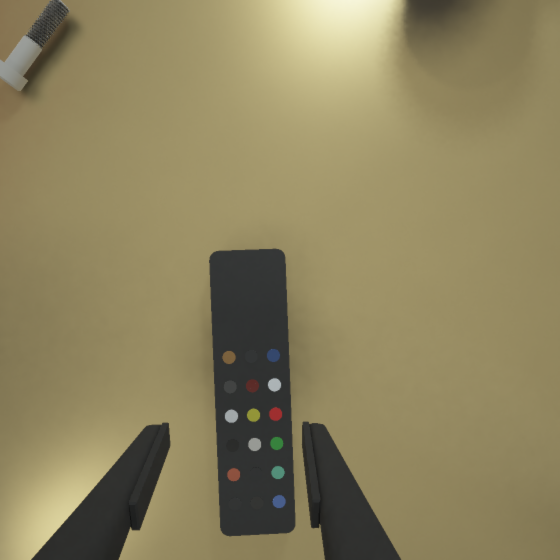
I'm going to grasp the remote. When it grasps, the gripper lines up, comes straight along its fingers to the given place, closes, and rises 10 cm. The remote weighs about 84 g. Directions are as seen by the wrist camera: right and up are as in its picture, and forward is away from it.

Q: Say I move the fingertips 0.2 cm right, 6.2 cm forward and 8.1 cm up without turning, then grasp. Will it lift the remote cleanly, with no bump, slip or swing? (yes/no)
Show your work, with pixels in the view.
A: Open fingertips: (208, 232) and (300, 232)
Their height above the table: 2.3 cm
Way in: clear.
Between the pads: nothing. They close 1.9 cm to the side of it.
Answer: no

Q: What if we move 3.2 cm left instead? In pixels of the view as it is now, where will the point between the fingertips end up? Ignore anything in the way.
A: (149, 433)

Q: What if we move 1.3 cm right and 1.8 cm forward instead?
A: (273, 415)
